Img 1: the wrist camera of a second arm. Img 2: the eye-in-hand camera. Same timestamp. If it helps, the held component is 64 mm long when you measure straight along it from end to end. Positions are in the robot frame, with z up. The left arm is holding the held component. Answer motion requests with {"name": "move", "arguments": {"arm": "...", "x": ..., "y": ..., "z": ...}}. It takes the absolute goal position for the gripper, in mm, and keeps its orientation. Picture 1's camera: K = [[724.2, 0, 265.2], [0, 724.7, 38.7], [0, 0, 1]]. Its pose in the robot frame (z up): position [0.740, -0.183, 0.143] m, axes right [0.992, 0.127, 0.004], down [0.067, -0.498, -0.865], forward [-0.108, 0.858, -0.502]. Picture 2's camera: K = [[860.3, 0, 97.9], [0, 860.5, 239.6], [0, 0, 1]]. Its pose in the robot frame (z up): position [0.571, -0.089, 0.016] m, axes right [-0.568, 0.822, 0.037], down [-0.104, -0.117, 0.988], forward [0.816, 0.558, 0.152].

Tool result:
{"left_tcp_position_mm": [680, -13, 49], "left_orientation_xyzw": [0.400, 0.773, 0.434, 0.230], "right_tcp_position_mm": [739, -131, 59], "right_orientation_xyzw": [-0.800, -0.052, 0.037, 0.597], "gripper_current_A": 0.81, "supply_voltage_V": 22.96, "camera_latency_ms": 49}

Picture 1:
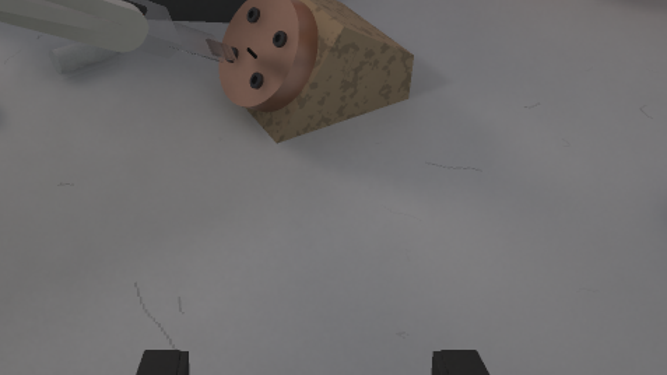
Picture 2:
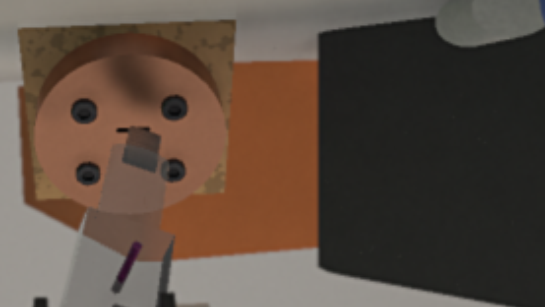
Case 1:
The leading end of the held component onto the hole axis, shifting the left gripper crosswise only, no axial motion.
{"name": "move", "arguments": {"arm": "left", "x": 683, "y": -14, "z": 51}}

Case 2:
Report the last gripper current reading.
0.81 A
